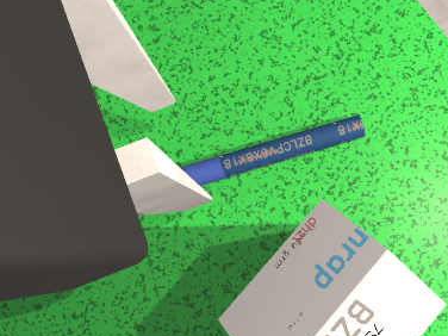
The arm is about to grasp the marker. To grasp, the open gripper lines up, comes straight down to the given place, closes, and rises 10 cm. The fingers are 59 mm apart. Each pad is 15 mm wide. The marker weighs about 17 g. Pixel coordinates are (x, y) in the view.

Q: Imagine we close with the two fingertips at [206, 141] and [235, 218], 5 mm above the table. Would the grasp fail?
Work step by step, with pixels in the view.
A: Way in: clear.
The fingers overlap it by 11 mm from their tips.
Width at the pads: 15 mm
Once gripped, the pads press on it head-on.
Weight: about 17 g
Center of mass: [265, 154], 33 mm horizontally from the middle of where it's gripped
The pads can hold that.
Answer: No
